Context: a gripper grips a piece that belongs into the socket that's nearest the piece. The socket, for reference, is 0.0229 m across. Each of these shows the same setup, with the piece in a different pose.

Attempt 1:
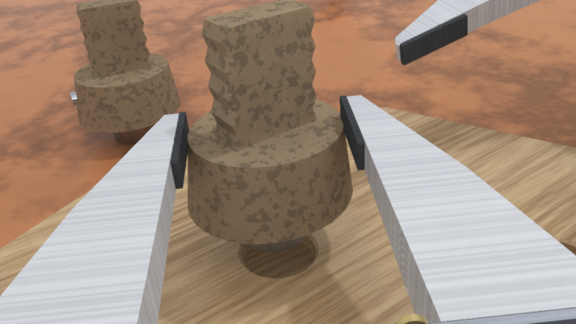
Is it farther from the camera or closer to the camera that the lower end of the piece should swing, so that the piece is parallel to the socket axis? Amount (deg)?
farther, 1°

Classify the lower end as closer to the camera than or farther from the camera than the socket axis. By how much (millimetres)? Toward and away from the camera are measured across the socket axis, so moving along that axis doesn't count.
farther, 3 mm

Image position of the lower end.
(273, 228)

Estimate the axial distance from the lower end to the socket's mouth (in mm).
6 mm

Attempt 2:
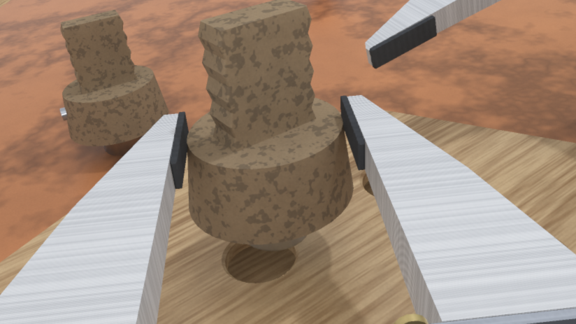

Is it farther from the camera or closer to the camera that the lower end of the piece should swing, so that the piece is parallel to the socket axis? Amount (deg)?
0°

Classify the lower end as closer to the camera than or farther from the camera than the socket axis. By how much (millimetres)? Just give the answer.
closer, 1 mm

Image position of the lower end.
(275, 227)

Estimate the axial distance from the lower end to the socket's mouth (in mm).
10 mm

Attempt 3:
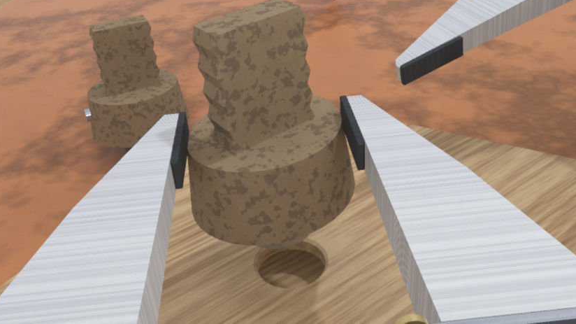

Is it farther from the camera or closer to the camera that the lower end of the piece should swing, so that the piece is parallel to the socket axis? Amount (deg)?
closer, 1°

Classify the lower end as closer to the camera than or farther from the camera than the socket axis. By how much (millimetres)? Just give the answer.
closer, 3 mm

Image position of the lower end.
(278, 224)

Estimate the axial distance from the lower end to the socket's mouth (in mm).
18 mm

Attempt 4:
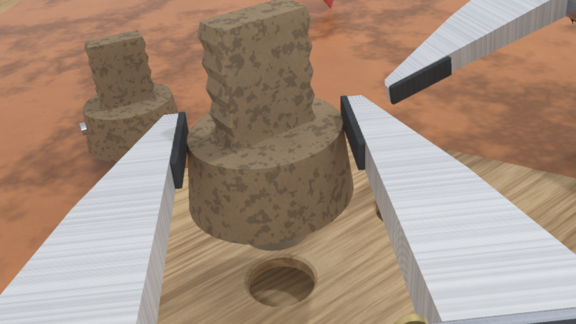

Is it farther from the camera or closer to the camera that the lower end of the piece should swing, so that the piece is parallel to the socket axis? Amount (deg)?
0°

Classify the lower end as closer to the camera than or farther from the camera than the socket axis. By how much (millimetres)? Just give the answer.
closer, 4 mm

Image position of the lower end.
(275, 227)

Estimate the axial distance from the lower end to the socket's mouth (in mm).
25 mm

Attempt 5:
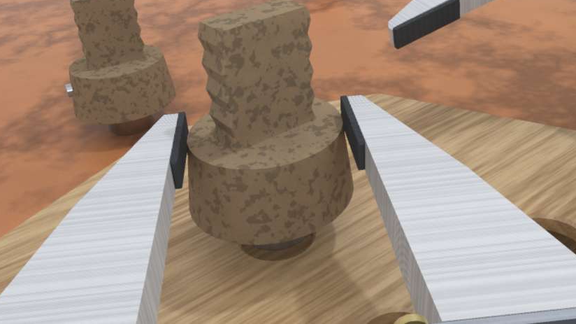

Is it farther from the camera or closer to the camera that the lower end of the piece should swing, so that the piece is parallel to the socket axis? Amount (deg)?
0°

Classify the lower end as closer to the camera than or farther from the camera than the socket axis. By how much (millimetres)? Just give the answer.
0 mm

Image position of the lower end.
(275, 227)

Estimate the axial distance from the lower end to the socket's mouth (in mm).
2 mm

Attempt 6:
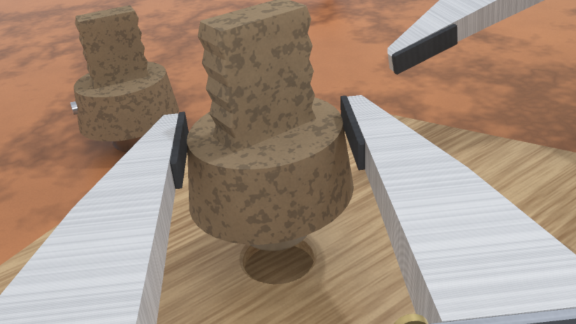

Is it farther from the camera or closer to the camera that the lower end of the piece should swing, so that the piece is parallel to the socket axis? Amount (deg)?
0°

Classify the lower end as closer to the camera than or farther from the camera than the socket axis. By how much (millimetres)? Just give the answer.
0 mm

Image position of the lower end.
(275, 227)

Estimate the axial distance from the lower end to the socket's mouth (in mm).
12 mm

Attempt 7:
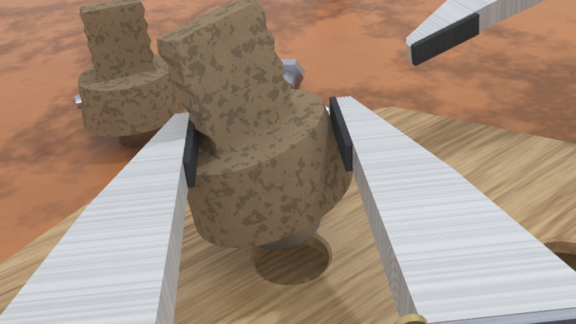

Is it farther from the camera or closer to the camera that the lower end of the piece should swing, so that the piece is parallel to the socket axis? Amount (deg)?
farther, 2°

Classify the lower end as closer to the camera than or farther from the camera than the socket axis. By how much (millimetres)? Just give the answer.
farther, 5 mm

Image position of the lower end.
(286, 225)

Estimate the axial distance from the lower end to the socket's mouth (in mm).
7 mm

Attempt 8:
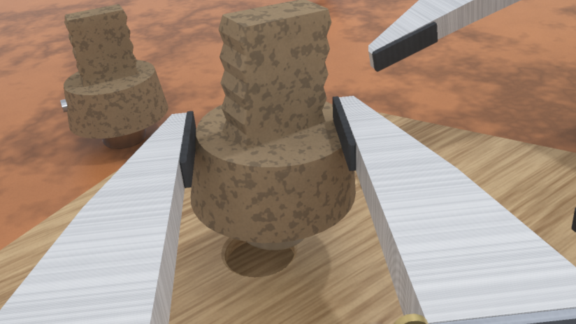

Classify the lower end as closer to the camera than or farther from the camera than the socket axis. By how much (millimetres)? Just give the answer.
closer, 4 mm

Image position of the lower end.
(273, 226)

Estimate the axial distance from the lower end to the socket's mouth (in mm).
12 mm
